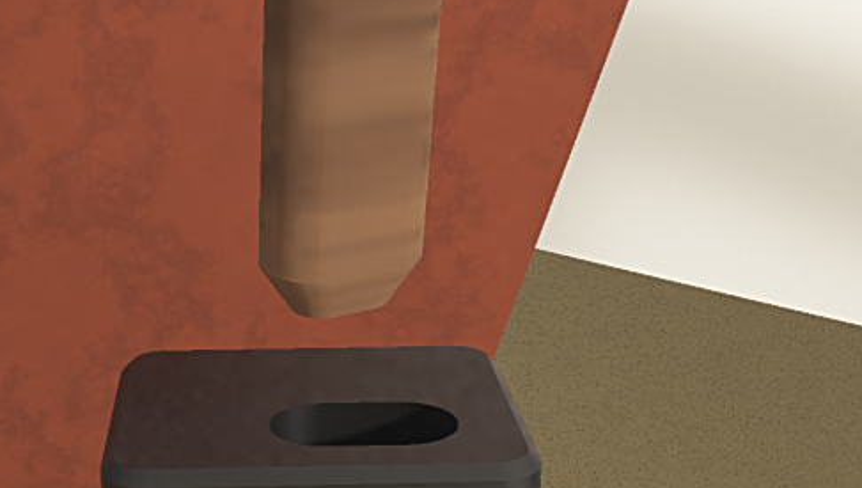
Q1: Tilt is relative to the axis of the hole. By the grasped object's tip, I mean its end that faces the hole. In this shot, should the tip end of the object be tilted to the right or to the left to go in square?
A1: It should be tilted to the right.

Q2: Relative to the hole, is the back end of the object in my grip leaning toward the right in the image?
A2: Yes

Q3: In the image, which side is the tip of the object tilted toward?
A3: Left

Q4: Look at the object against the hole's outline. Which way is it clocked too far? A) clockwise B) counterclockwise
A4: B

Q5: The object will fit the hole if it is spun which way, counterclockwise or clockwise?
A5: clockwise

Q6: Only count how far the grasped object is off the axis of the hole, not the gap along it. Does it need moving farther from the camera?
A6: Yes.

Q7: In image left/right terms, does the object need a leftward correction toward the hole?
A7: No

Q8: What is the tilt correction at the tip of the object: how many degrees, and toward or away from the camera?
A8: 5° toward the camera

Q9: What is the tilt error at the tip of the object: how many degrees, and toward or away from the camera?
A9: 5° away from the camera

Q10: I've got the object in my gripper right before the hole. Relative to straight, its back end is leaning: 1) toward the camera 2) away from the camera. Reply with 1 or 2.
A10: 1
